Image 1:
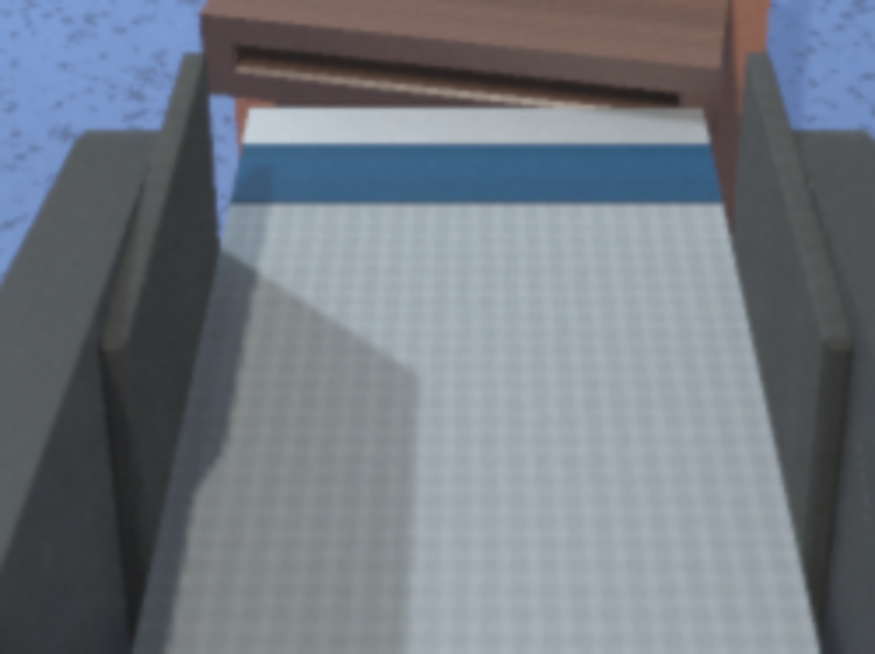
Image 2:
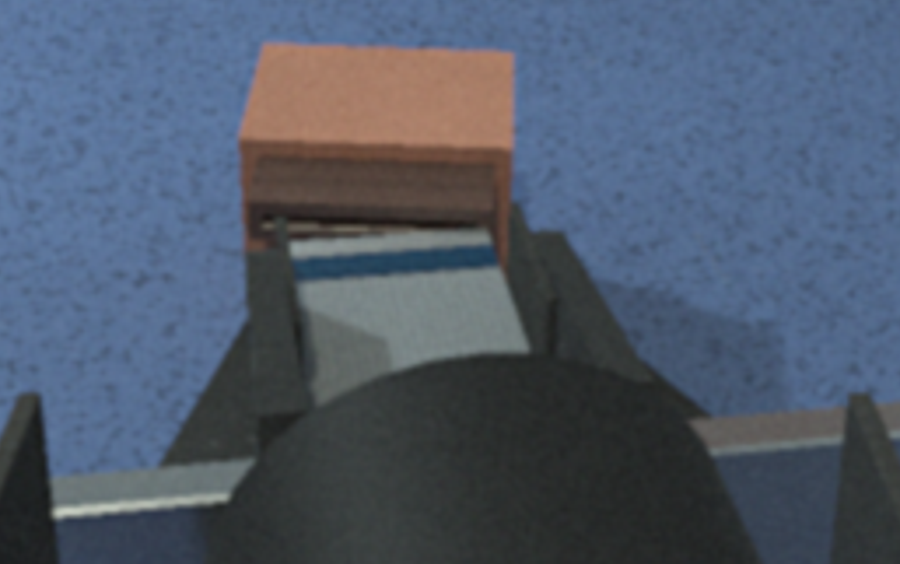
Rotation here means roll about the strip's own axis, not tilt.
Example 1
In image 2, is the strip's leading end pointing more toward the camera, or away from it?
away
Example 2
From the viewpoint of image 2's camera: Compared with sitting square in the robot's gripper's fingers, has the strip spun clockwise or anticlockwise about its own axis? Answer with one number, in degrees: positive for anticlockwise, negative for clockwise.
0
